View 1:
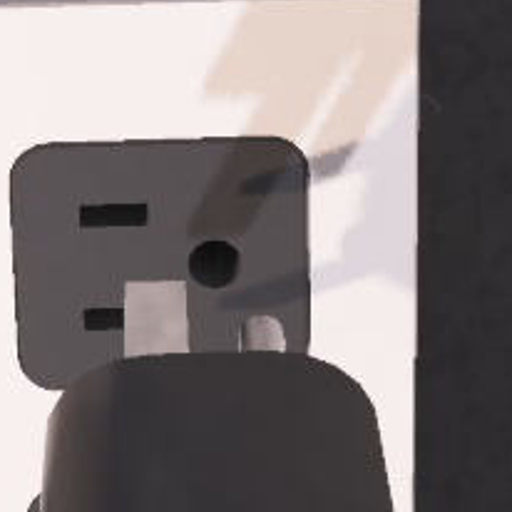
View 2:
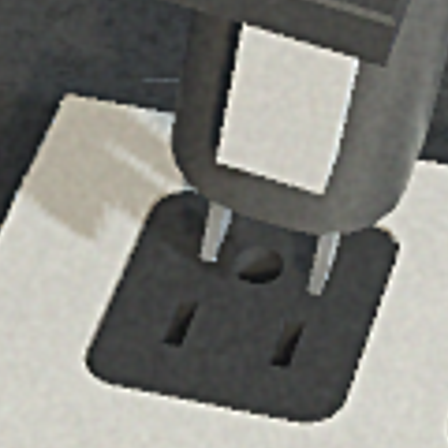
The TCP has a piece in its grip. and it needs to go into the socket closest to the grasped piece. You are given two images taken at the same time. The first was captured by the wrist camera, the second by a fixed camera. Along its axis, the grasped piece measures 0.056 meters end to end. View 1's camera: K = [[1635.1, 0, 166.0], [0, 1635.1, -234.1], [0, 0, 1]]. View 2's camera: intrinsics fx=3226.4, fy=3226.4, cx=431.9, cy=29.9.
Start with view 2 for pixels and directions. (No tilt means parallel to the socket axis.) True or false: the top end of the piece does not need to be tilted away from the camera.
False
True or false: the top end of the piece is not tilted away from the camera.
True
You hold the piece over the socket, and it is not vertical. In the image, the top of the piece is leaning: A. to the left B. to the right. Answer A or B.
B
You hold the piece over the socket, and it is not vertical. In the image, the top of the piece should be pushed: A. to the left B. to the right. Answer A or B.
A
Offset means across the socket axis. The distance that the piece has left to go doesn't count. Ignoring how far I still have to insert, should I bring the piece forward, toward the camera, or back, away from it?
I should bring it forward.
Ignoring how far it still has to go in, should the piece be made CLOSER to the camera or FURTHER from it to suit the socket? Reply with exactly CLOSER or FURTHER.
CLOSER
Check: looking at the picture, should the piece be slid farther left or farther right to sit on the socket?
Farther left
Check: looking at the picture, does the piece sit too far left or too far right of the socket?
Too far right
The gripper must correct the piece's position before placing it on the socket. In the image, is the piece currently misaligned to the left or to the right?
To the right
